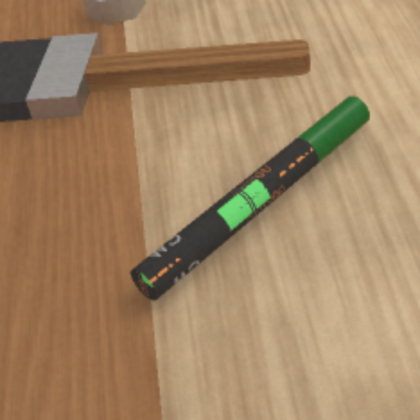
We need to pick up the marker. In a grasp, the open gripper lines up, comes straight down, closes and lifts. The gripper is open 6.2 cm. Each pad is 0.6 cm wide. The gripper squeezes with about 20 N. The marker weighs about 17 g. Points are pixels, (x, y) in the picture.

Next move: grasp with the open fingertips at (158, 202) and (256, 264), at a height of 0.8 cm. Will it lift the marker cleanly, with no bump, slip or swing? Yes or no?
Yes
